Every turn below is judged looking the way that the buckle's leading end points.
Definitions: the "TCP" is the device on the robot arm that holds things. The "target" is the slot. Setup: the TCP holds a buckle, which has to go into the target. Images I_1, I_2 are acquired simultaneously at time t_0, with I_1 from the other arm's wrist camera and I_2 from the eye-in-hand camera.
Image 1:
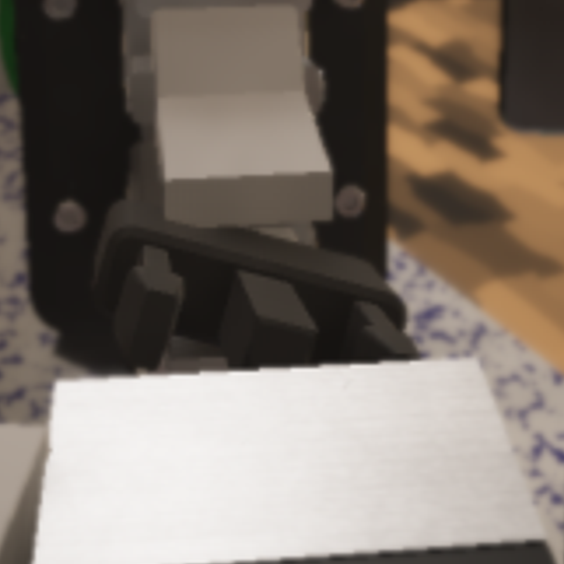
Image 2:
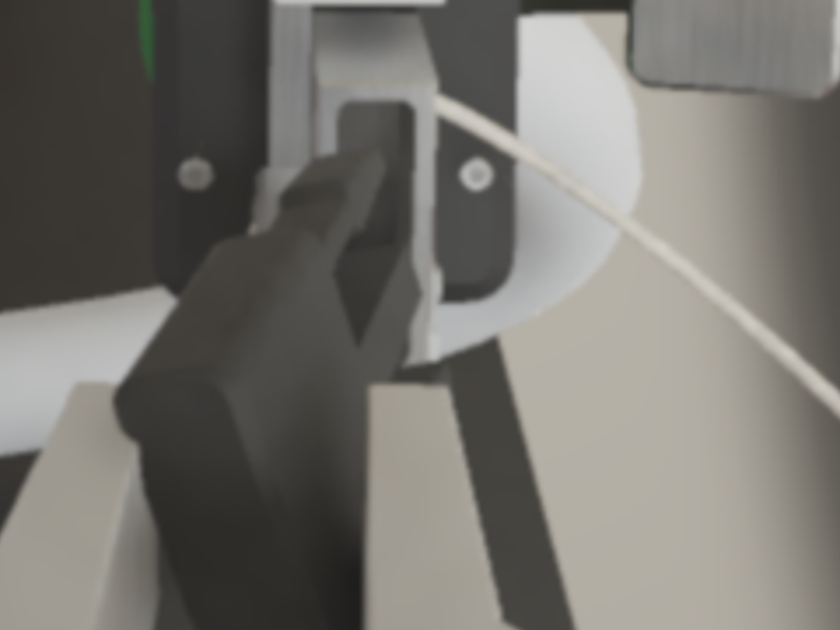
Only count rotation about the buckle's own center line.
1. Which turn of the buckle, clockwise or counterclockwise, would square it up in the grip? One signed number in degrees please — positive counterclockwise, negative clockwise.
-18
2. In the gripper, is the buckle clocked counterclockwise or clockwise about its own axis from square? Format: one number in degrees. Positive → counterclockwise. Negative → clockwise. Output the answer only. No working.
18
